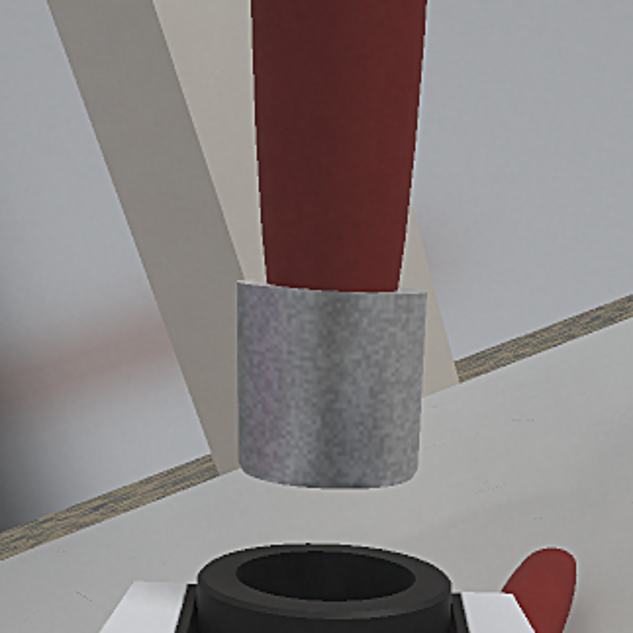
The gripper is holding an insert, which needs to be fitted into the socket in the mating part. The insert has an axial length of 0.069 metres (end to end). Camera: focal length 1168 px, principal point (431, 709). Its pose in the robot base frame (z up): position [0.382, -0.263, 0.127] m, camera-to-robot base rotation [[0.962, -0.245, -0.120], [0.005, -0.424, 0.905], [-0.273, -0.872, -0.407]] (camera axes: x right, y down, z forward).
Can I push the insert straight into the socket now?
Yes. It's lined up and straight, so guide it straight in.
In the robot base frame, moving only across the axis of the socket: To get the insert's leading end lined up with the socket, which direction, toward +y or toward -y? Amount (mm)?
0.0 mm
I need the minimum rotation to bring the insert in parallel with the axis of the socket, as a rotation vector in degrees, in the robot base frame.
[0, 0, 0]
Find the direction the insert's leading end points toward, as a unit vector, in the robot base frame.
[-0.33, -0.05, -0.94]
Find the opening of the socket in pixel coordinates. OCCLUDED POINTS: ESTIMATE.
(326, 574)
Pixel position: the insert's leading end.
(328, 471)
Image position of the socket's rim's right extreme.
(415, 577)
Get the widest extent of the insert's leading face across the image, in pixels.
170 px
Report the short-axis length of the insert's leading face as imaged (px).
33 px
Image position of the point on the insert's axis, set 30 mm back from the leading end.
(338, 38)
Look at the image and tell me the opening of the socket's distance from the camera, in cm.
9.7 cm
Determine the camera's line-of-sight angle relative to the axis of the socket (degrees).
74°
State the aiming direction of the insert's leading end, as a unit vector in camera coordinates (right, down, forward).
[-0.06, 0.92, 0.38]
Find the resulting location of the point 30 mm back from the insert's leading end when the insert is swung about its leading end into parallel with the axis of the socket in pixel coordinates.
(338, 38)
